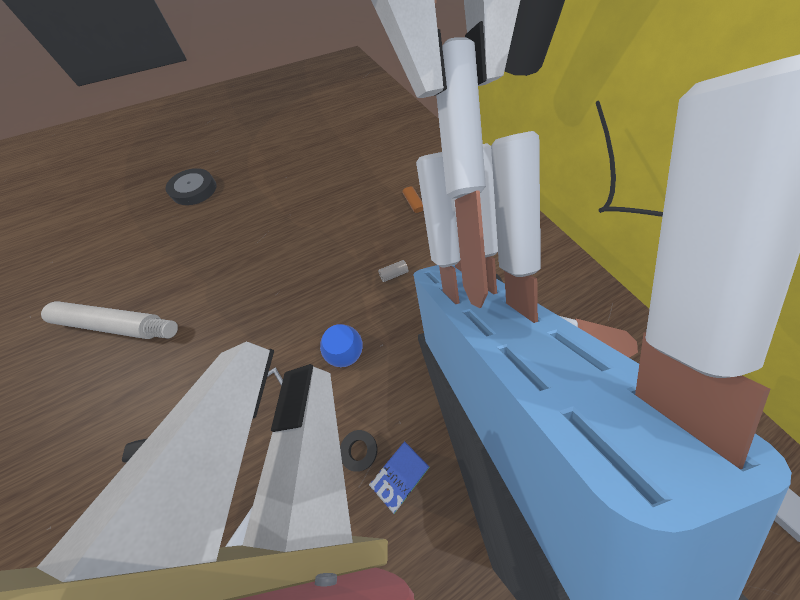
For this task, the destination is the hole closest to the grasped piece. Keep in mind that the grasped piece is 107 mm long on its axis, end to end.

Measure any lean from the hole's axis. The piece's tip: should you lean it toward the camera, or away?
away
